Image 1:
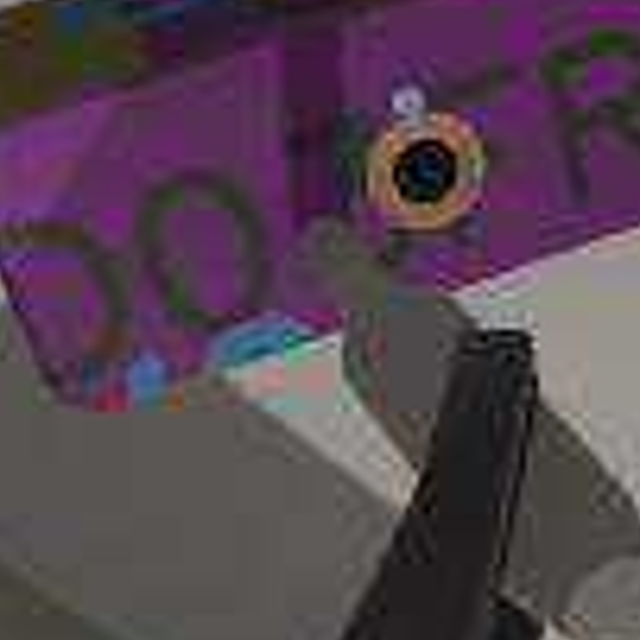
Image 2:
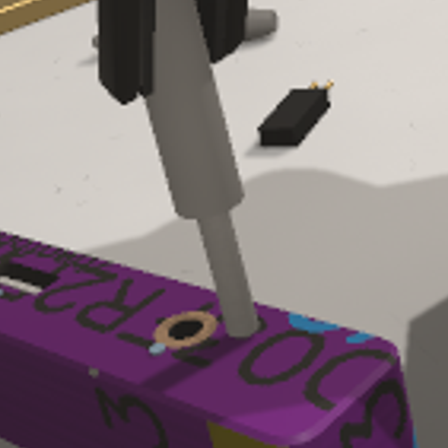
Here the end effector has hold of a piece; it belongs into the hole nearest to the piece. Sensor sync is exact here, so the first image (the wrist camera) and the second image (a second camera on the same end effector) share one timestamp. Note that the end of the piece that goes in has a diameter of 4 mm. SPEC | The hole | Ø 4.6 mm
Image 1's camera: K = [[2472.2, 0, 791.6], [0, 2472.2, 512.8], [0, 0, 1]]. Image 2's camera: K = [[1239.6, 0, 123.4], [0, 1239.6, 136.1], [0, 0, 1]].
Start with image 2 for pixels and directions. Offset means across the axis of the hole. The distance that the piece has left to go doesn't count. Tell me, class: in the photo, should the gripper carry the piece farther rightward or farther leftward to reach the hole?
It should carry it farther leftward.
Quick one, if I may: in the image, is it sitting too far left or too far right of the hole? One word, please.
right
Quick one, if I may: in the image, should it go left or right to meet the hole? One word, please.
left
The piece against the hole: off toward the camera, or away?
toward the camera
